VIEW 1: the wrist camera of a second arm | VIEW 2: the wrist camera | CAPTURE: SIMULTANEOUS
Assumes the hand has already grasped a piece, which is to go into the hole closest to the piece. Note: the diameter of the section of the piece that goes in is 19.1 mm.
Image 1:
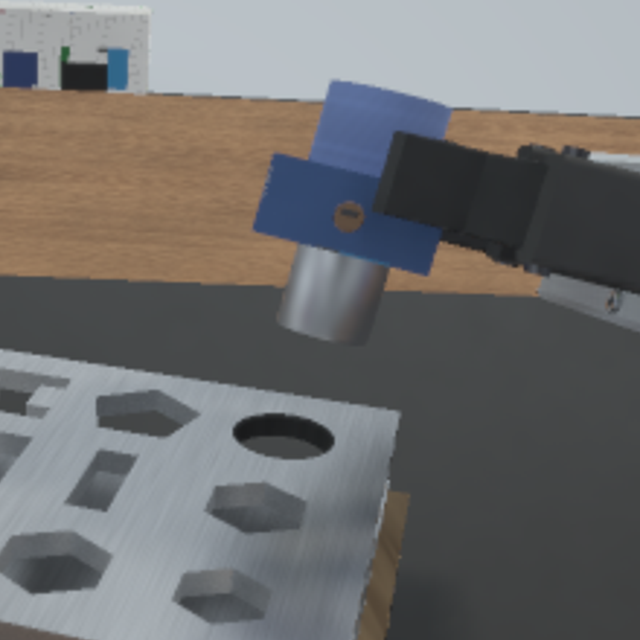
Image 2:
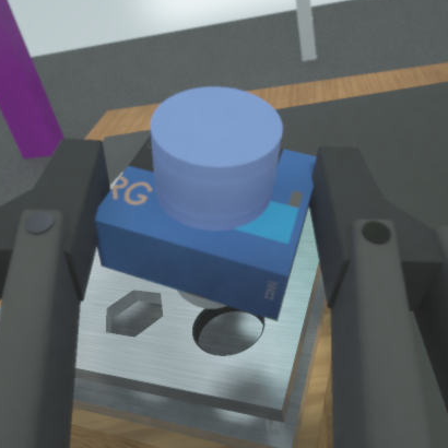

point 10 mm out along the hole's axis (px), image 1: [288, 393]
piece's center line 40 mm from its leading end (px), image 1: [377, 141]

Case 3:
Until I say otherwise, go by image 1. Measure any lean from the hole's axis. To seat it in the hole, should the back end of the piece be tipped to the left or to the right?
left
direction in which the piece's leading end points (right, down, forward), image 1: [-0.24, 0.95, 0.21]
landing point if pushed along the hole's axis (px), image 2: [228, 339]
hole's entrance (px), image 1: [283, 435]
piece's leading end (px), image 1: [320, 334]
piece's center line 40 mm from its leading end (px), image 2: [215, 160]
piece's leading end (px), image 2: [210, 277]
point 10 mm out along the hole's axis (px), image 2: [221, 300]
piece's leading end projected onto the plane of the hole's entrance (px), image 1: [308, 436]

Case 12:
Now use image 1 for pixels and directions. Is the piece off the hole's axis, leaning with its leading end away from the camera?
no

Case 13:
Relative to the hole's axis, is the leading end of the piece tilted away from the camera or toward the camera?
toward

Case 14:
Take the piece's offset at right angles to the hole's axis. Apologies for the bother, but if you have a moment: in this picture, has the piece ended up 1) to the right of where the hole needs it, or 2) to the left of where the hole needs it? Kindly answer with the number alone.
1
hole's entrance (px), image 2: [228, 325]

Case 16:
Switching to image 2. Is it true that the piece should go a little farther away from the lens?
Yes

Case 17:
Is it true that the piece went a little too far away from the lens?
No
